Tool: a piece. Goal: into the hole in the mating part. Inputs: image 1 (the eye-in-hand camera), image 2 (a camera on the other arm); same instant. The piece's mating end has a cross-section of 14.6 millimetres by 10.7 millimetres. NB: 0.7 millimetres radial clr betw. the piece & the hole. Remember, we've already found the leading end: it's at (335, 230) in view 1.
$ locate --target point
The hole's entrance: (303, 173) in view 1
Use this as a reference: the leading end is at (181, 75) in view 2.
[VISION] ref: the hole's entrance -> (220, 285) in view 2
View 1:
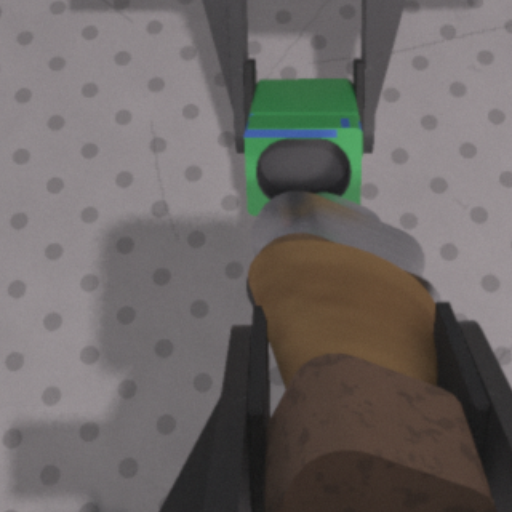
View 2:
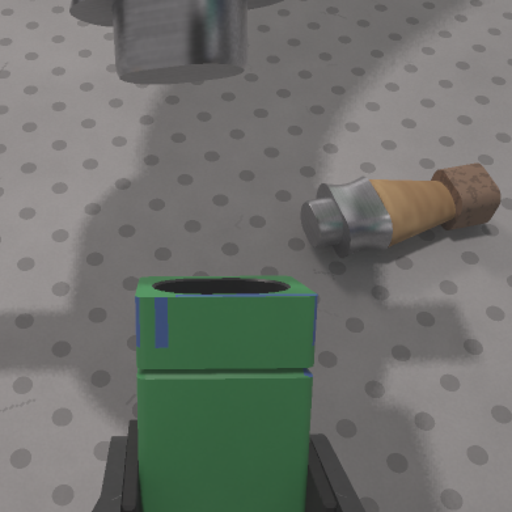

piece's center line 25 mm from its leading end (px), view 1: (349, 324)
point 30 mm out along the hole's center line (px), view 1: (301, 252)
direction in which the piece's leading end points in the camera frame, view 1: [-0.03, -0.44, 0.90]
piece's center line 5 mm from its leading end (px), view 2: (179, 24)
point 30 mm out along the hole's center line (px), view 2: (225, 6)
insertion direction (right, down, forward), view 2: [0.00, 0.97, 0.26]
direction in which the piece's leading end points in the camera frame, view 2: [0.04, 0.96, 0.26]
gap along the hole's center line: 23 mm
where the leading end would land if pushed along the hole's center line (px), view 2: (181, 285)
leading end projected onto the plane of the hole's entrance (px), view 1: (331, 172)
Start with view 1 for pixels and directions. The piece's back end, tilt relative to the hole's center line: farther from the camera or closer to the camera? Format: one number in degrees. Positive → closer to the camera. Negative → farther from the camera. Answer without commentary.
0
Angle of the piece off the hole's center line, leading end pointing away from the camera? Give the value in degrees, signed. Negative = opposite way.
0
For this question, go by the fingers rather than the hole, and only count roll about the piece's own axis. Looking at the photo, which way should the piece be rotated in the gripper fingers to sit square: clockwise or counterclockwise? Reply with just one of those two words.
counterclockwise
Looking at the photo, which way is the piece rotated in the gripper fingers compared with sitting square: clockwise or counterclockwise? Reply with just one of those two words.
clockwise
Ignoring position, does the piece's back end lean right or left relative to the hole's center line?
right
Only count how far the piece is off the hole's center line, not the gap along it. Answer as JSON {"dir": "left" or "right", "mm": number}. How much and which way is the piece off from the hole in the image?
{"dir": "right", "mm": 5}
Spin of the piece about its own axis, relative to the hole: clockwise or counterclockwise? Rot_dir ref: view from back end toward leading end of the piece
clockwise
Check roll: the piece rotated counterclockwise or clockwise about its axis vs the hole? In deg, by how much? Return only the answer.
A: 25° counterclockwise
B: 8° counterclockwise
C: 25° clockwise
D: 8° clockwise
C
